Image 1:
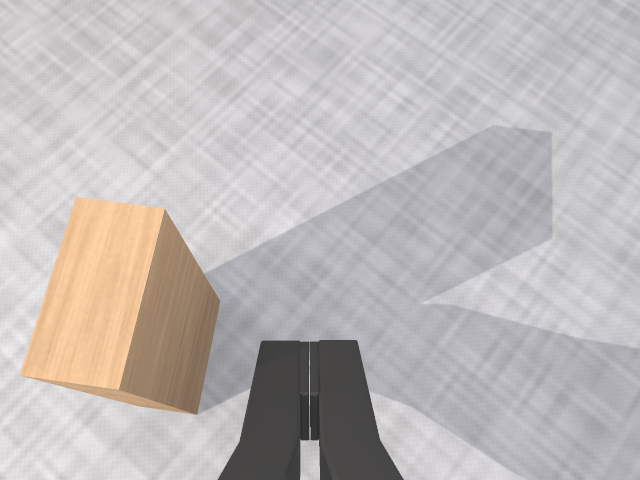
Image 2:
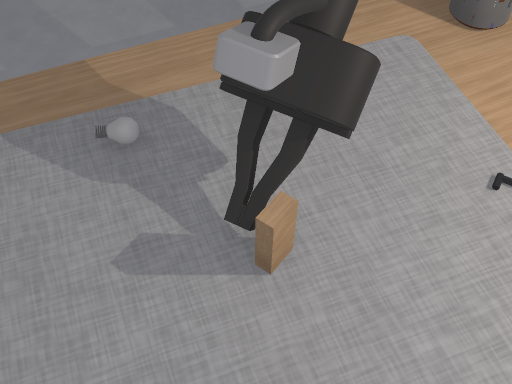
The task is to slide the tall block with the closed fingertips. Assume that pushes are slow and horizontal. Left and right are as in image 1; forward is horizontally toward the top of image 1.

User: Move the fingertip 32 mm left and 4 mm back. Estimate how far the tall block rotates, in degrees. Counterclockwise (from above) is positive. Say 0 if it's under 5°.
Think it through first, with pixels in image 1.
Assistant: The push goes from (309, 363) to (177, 379).
In image 1, it goes mostly left.
The center of mass is at (148, 327). Projected to the push's height, it's at (169, 343).
The push's line passes below the center of mass.
Pushing left, below the center of mass, turns it clockwise.
Answer: -44

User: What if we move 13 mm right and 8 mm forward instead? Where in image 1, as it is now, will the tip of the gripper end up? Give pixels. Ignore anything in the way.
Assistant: (362, 329)

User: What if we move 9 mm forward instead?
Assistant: (309, 326)

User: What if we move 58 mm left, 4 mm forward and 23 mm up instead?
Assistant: (28, 324)

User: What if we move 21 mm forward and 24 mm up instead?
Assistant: (309, 249)
